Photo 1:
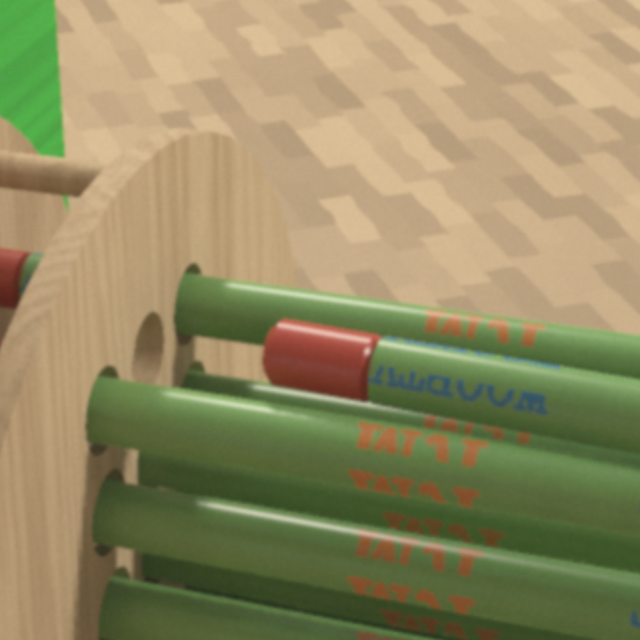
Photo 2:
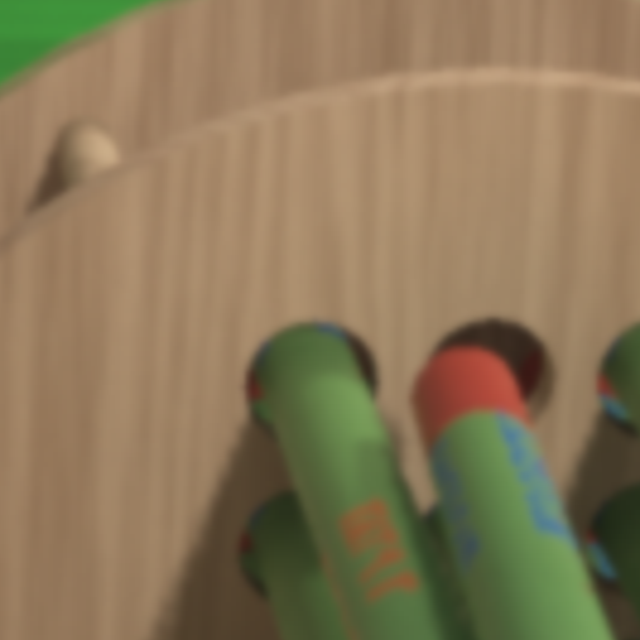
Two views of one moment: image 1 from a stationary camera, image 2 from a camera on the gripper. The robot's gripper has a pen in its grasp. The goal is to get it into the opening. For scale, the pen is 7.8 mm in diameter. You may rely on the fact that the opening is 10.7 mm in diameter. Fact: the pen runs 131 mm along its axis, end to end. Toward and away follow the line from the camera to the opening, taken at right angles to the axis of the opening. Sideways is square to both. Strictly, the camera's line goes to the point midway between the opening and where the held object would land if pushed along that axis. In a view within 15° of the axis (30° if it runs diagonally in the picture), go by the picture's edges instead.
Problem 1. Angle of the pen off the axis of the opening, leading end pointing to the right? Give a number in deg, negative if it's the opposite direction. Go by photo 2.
3

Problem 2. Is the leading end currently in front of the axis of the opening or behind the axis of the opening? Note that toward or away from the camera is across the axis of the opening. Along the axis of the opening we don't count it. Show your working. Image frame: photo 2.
Photo 2: leading end at (461, 392), opening at (488, 381)
Photo 1: leading end at (272, 351), opening at (147, 355)
Let g be the gap along the axis, d the offset away from photo 2's camera, and s the offset to the right in photo 2
s ≈ -2.2 mm
In photo 2 it looks -0.2 mm out along the axis: 0.42 g + 0.91 d + 0.01 s = -0.2
In photo 1 it looks 14.0 mm out along the axis: 0.94 g + 0.29 d + 0.18 s = 14.0
Solving: g = 17.9 mm, d = -8.5 mm
Answer: In front

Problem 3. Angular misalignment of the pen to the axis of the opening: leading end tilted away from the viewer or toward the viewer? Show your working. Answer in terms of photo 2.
If it were straight, the pen would be seen about 25° from end-on
It's seen about 23° from end-on
Its rear end leans 25 - 23 = 2° toward the viewer, so its leading end points away from the viewer
Answer: Away

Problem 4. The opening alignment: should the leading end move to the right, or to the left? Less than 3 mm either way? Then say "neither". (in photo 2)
neither
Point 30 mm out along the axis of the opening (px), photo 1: (386, 391)
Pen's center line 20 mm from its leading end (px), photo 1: (439, 381)
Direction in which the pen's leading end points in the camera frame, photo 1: [-0.89, -0.17, 0.43]
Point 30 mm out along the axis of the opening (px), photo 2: (572, 541)
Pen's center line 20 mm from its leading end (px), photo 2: (498, 502)
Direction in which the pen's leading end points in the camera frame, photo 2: [-0.02, -0.30, 0.95]
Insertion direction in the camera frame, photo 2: [-0.09, -0.31, 0.95]
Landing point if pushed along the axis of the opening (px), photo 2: (417, 305)
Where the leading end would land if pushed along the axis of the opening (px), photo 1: (126, 329)
